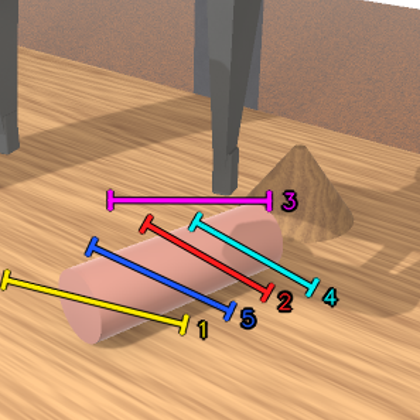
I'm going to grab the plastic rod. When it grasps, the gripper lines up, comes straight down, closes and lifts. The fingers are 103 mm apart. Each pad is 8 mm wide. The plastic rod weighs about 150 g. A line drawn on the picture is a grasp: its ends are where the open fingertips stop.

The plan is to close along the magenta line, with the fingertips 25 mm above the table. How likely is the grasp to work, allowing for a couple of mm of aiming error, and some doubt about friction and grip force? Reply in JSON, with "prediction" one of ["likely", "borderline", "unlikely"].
{"prediction": "unlikely"}
